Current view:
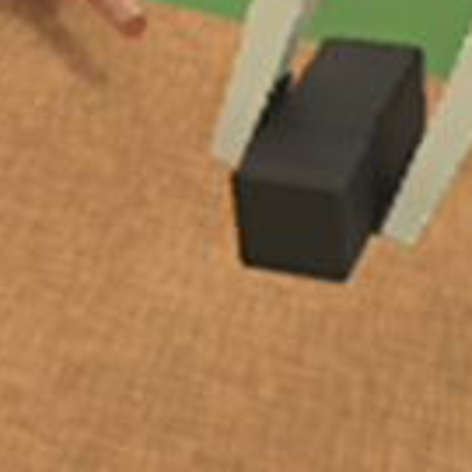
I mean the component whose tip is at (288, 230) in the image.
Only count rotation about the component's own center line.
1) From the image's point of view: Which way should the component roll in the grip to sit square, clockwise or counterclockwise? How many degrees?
Clockwise, 22°
